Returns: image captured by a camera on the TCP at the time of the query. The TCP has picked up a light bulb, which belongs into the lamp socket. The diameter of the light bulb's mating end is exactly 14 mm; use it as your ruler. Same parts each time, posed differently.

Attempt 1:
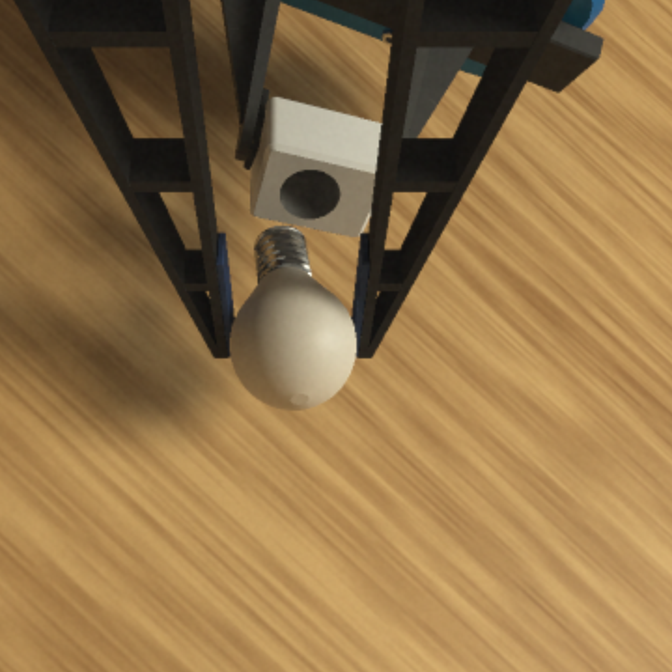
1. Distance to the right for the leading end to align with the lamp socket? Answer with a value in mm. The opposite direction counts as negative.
7.5
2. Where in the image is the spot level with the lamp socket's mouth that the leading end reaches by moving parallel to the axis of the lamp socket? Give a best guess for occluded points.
[280, 233]

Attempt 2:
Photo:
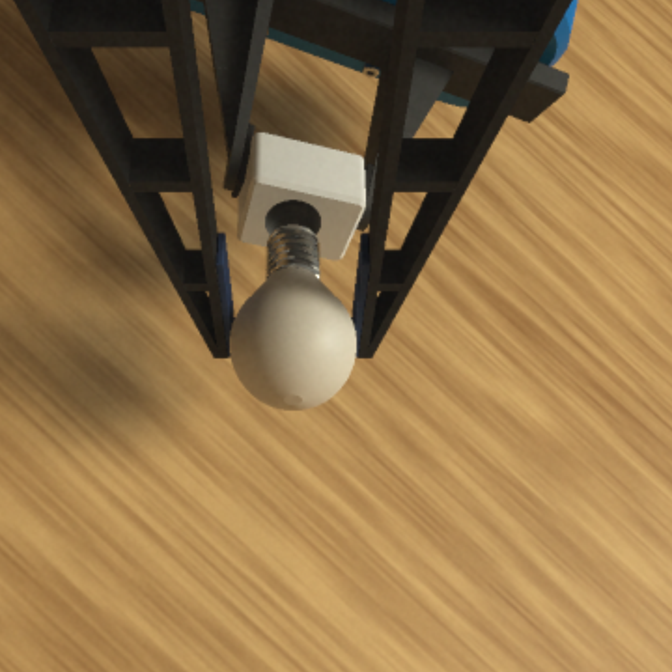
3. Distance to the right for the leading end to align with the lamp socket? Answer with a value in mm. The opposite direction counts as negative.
0.0
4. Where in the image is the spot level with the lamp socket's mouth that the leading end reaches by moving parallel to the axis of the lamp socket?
[293, 222]

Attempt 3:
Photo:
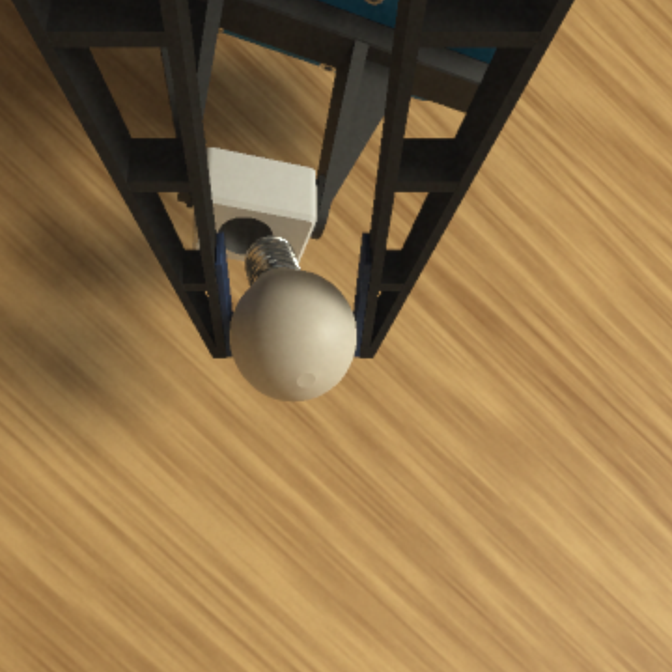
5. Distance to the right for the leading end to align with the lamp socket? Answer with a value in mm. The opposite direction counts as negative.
-6.3
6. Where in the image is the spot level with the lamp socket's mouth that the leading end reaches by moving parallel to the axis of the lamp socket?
[269, 238]

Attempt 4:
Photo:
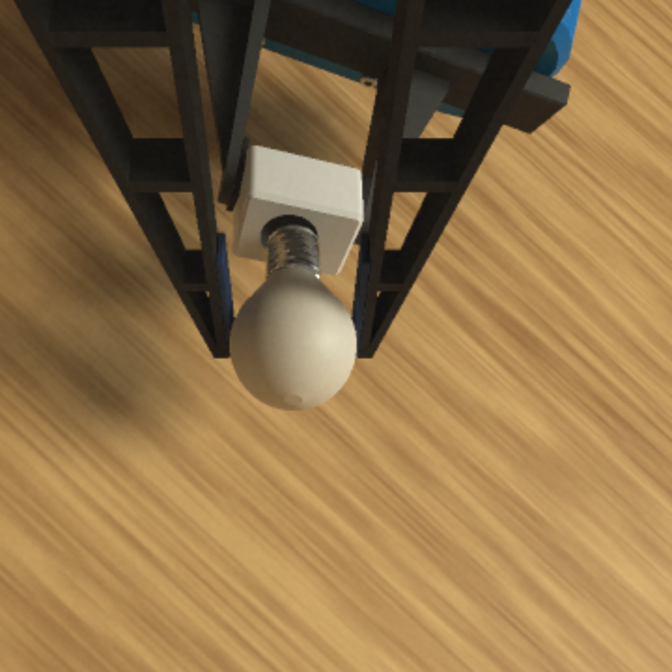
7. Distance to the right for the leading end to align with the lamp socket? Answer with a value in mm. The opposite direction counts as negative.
-1.0
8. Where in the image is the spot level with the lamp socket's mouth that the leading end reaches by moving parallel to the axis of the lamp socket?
[293, 241]
